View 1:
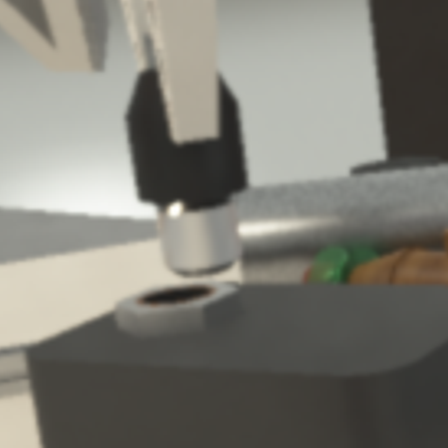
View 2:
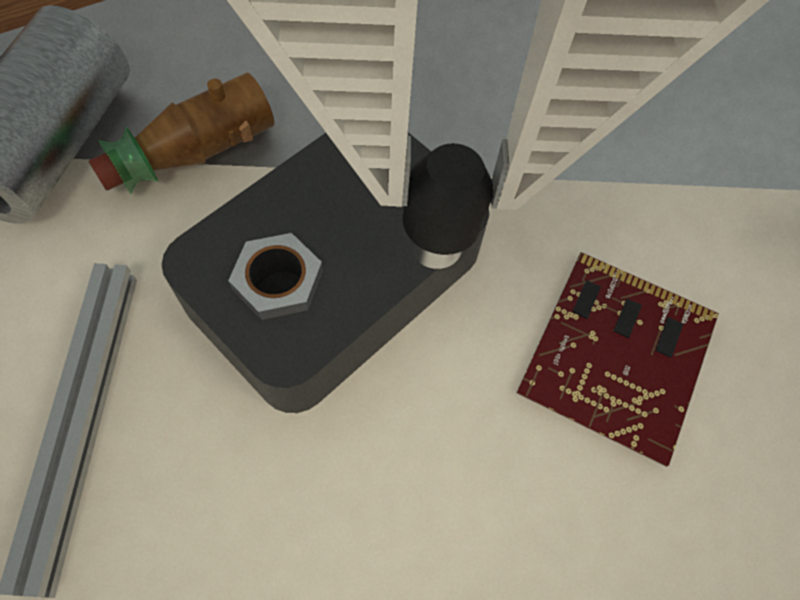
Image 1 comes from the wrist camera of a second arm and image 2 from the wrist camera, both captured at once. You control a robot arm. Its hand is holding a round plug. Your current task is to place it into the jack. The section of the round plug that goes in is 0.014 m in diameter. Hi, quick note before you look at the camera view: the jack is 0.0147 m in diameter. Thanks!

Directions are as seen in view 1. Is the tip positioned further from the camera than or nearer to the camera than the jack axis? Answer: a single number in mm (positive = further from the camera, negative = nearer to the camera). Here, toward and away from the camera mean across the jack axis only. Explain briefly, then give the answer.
View 1: tip at x=204, y=269, jack at x=176, y=295
View 2: tip at x=434, y=249, jack at x=275, y=271
Let g be the gap along the axis, d the offset away from view 1's camera, and s the offset to the right in view 1
s ≈ 5.9 mm
In view 1 it looks 3.7 mm out along the axis: 0.98 g + 0.22 d = 3.7
In view 2 it looks 41.4 mm across the axis (right is positive): -0.9 d + 0.43 s = 41.4
Solving: g = 13.5 mm, d = -43.2 mm
Answer: -43.2
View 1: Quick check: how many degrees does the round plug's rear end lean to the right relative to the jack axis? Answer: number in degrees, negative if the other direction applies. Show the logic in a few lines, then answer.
Tip at x=204, y=269
20 mm back along its center line: x=188, y=157
If it were straight, that would be at x=187, y=157
The difference has a component of 0.7 px to the right
At about 5.85 px/mm, that's 0.7 / 5.85 = 0.1 mm
Its rear end leans asin(0.1 / 20) = 0° that way
Answer: 0
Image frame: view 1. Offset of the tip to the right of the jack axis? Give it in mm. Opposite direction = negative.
+5.9
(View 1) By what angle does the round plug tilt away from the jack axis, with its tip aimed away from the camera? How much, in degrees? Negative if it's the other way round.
+3
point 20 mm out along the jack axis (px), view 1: x=162, y=200
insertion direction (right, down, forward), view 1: [0.12, 0.97, 0.22]
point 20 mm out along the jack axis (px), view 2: x=265, y=233
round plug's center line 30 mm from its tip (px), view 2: x=452, y=181
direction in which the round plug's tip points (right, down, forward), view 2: [-0.09, 0.44, 0.89]
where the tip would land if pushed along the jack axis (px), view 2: x=430, y=273
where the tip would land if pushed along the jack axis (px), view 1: x=215, y=343
